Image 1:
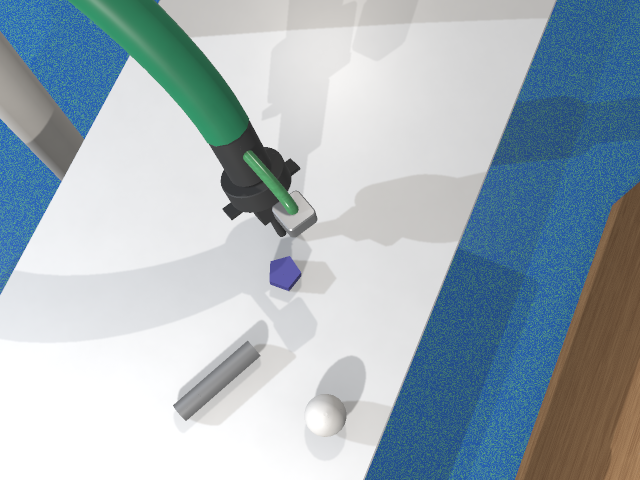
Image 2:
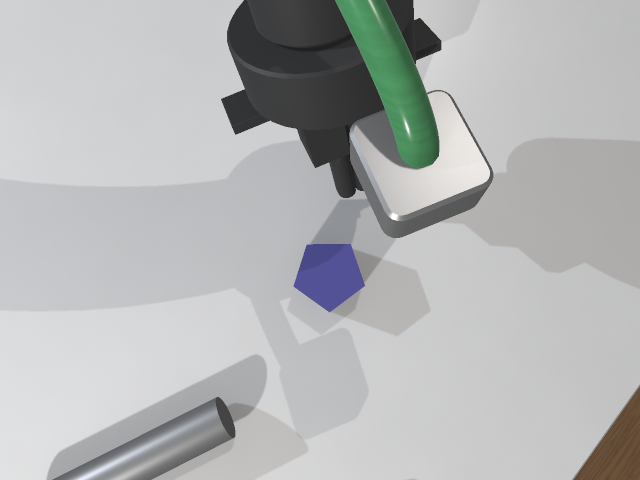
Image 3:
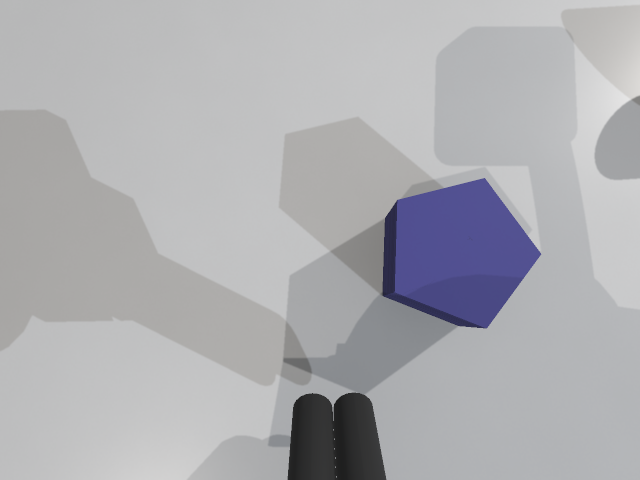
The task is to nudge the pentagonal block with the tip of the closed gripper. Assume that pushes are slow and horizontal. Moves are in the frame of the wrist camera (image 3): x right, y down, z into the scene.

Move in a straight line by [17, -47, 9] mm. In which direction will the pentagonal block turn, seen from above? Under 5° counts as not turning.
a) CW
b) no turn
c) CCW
a

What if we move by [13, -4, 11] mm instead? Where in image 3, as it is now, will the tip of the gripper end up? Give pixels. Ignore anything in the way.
[373, 385]

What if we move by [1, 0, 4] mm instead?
[334, 406]

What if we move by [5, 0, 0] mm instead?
[351, 412]
